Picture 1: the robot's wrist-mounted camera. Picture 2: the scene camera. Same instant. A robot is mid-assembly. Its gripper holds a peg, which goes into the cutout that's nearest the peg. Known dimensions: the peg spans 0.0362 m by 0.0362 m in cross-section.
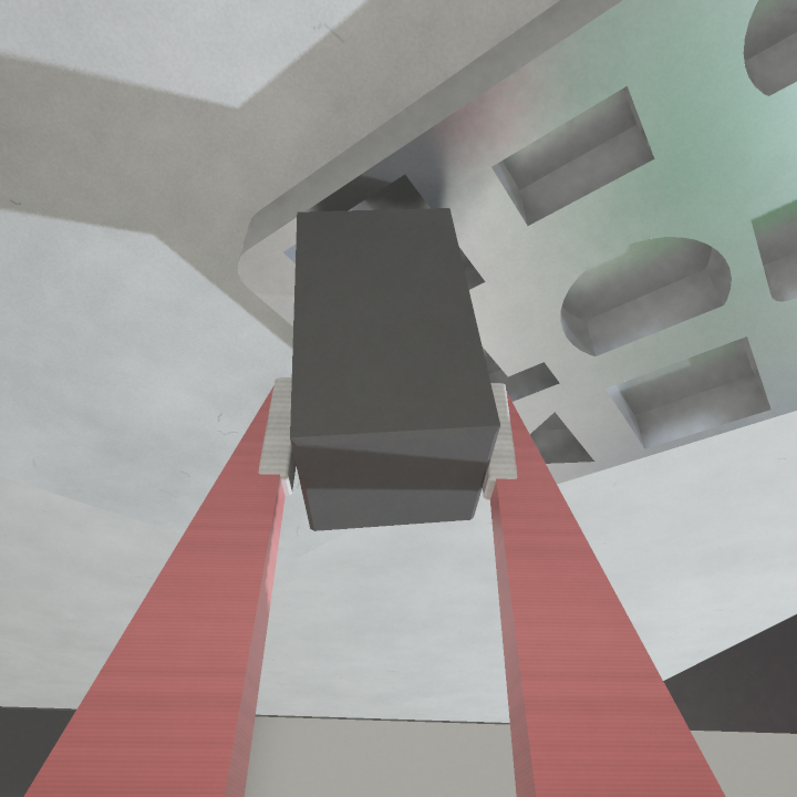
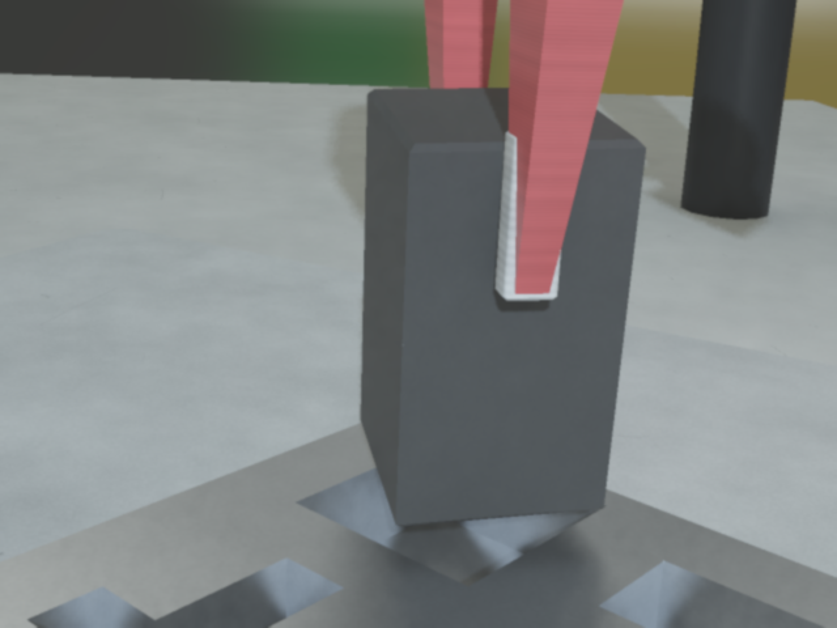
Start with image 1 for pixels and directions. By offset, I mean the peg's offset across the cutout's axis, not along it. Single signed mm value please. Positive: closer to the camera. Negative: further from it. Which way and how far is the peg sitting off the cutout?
5
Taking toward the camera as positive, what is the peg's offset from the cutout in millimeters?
5 mm
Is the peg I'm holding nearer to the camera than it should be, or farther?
It's nearer than it should be.
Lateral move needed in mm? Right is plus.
3 mm
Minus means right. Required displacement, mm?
-3 mm
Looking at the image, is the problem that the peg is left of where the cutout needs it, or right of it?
It's left of it.
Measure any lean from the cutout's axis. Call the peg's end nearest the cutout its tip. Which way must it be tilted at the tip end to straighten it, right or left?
right
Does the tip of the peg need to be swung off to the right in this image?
Yes.
